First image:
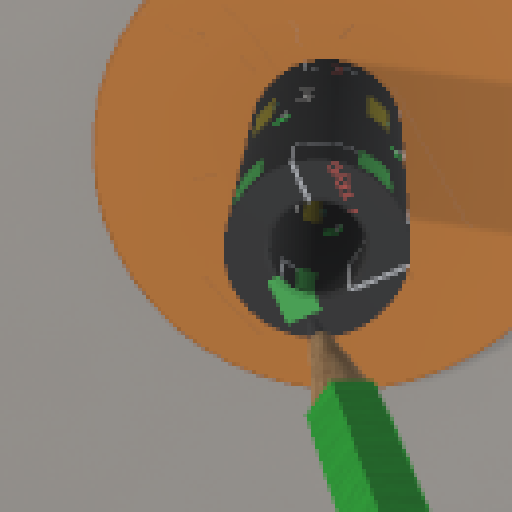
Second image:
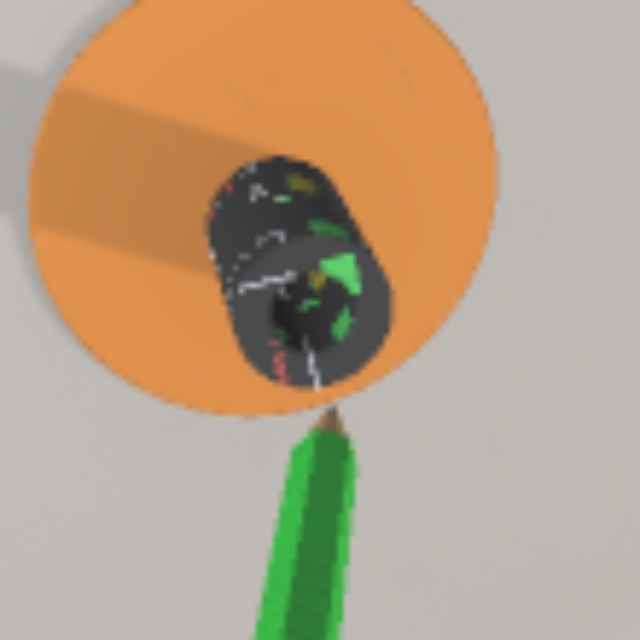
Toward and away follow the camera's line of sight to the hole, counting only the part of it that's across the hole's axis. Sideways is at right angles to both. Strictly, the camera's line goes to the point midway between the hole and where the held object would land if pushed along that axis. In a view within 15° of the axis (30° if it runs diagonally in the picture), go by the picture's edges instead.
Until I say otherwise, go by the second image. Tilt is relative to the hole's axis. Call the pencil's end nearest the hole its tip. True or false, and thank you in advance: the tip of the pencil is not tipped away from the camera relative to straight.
False
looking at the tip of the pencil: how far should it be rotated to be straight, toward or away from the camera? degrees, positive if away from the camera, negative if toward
-7.5°
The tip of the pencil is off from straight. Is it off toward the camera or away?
away
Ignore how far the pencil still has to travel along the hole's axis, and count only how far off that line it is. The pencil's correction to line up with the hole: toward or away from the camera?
Toward
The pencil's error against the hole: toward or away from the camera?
Away
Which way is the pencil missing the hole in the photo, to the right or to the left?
It's missing it to the left.
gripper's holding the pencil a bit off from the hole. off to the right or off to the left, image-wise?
to the left
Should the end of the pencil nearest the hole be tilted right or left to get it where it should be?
left
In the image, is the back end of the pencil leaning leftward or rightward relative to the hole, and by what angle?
Leftward, 9.0°
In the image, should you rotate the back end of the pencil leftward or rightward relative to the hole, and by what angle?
Rightward, 9.0°
